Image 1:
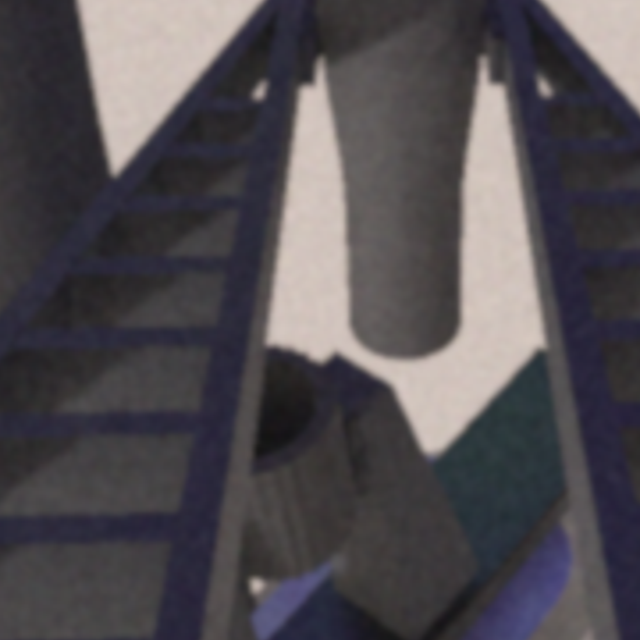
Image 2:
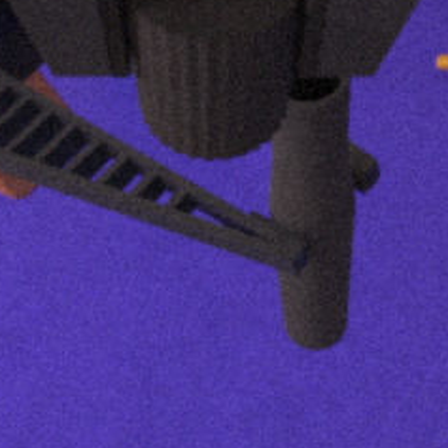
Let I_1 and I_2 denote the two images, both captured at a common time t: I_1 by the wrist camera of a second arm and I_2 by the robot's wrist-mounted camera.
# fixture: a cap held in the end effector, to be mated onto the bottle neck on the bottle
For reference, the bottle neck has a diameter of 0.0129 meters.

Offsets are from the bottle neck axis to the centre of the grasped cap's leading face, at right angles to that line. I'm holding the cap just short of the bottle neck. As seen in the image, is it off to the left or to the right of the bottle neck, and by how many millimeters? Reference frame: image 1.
To the left, 17.8 mm

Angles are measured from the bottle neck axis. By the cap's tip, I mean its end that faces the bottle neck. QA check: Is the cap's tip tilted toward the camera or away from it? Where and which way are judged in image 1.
The tip is tilted 5° toward the camera.

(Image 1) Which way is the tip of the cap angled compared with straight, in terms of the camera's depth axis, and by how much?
Toward the camera, 5°

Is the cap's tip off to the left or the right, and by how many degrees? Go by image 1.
The left, 6°

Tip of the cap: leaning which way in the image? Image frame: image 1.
Left

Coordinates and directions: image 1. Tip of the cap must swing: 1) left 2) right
2
